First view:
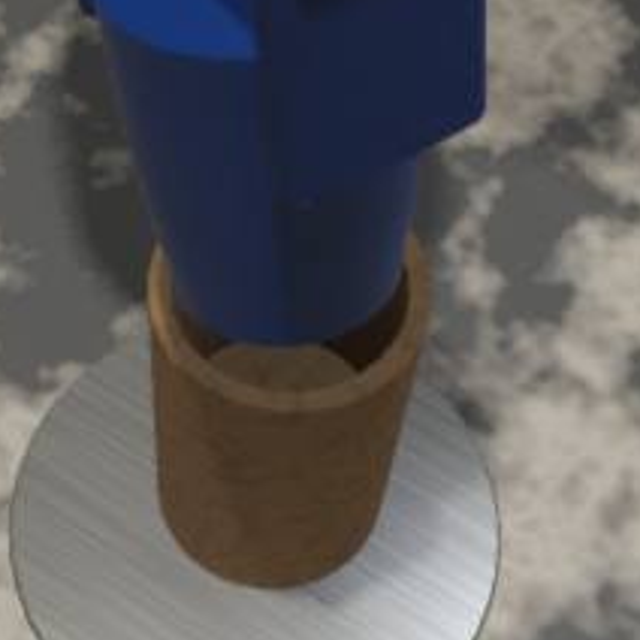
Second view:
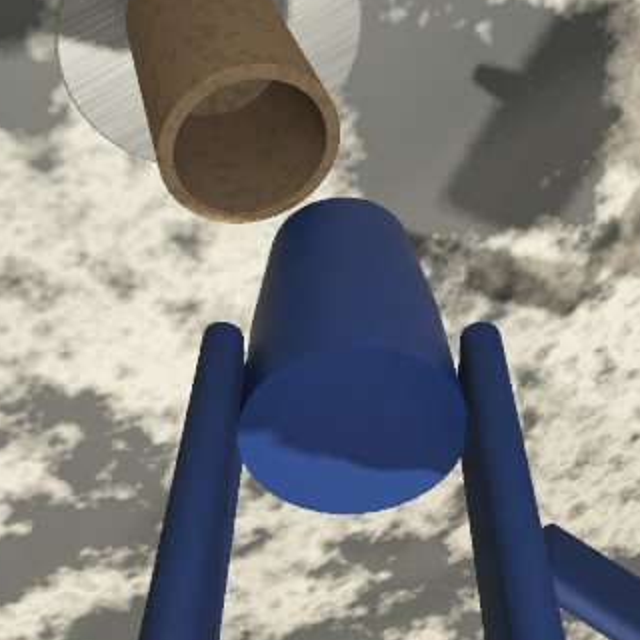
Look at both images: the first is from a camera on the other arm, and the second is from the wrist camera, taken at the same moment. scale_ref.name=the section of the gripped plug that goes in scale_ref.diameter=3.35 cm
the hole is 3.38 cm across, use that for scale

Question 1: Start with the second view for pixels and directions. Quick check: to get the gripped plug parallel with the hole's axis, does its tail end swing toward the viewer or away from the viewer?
Away
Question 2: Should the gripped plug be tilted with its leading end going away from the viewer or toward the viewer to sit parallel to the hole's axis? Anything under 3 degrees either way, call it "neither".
Toward
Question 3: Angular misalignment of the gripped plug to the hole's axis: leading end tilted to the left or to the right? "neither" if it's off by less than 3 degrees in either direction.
Right
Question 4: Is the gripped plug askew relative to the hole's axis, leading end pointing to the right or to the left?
Right
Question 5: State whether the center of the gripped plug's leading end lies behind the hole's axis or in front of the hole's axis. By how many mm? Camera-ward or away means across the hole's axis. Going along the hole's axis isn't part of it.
12 mm behind
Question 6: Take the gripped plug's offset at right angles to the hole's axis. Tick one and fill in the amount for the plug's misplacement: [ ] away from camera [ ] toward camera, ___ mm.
Away from camera, 12 mm
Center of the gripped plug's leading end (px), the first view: [286, 263]
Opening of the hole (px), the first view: [289, 286]
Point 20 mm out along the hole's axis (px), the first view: [296, 207]
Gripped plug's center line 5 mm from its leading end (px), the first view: [283, 233]
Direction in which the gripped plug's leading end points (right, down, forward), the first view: [0.15, 0.63, 0.76]
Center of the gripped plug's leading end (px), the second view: [341, 255]
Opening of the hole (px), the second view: [252, 148]
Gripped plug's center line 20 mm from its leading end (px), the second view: [346, 325]
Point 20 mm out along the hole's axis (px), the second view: [273, 200]
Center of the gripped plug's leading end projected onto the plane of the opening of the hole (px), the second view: [302, 175]
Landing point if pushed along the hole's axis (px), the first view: [275, 375]
